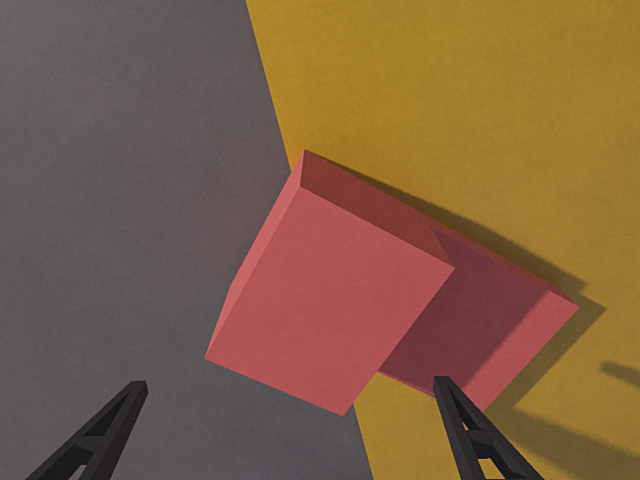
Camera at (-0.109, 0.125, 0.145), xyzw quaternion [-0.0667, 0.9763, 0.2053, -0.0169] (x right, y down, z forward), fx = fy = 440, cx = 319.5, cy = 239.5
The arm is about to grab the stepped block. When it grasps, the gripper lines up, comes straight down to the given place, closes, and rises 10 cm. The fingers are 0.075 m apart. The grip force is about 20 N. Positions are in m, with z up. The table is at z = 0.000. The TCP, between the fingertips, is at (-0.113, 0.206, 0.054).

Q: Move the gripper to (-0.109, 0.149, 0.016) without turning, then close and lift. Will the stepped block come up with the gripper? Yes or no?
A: No

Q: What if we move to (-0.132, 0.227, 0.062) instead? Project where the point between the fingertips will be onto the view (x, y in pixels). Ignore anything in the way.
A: (350, 472)

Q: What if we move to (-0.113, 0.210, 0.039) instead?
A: (291, 356)

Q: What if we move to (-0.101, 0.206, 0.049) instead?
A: (247, 366)

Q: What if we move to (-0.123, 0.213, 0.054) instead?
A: (324, 409)

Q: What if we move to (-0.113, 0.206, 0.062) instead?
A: (288, 405)
